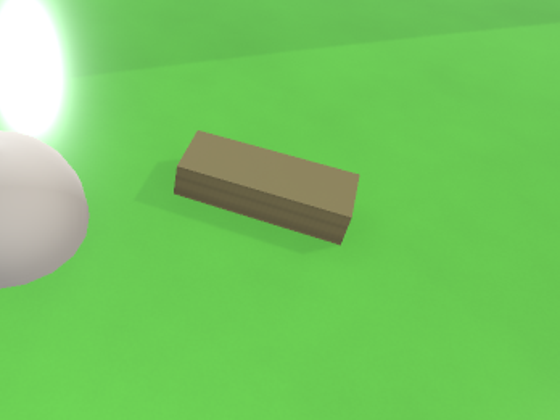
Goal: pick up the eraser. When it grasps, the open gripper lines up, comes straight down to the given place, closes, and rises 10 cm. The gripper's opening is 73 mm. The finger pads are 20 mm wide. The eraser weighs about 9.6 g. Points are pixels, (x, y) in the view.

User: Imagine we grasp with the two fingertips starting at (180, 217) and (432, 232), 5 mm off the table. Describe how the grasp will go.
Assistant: It slips out as the fingers close.
